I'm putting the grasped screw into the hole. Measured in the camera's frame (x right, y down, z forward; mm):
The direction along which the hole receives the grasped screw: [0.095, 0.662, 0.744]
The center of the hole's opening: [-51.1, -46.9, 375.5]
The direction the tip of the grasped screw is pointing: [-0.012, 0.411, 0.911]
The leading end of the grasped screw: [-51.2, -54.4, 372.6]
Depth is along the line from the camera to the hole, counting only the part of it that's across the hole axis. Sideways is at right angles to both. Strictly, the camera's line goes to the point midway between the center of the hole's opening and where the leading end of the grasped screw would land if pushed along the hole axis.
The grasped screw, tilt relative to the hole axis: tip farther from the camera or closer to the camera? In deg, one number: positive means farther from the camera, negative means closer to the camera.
18.3
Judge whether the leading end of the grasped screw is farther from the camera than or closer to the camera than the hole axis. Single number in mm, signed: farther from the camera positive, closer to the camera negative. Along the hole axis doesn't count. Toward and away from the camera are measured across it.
3.4
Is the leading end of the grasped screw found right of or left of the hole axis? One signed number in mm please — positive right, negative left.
1.5
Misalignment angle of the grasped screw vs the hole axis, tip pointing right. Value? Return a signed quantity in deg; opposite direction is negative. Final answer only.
-1.4
